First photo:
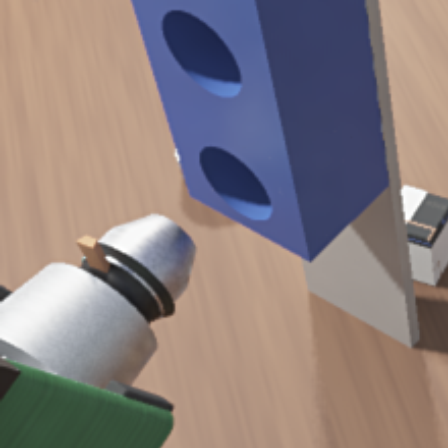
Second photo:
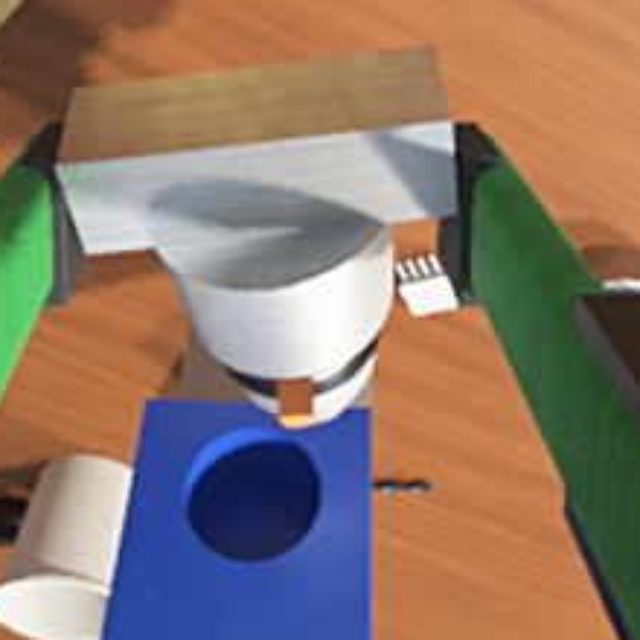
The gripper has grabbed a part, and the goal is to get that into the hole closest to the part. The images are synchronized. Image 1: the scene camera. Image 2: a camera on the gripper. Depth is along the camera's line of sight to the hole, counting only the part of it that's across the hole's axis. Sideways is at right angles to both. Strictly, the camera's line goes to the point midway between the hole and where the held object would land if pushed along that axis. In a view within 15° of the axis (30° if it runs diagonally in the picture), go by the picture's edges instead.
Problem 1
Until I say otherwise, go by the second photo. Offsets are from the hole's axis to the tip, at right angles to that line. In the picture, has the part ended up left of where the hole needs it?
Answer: No
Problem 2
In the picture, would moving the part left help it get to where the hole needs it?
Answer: Yes
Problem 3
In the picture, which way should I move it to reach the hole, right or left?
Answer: left
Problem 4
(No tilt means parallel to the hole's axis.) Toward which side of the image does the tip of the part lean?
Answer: Right
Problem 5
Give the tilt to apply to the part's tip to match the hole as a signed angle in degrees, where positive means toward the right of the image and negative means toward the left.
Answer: -5°
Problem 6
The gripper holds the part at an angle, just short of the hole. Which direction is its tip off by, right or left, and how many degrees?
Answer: Right, 5 degrees
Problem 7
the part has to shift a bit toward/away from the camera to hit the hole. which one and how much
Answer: toward, 11.1 mm
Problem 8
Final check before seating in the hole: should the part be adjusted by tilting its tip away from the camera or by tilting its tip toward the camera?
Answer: It should be adjusted by tilting its tip 3° away from the camera.
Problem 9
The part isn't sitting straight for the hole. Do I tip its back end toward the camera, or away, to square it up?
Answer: Toward
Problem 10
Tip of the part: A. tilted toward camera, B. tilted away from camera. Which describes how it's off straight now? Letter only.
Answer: A
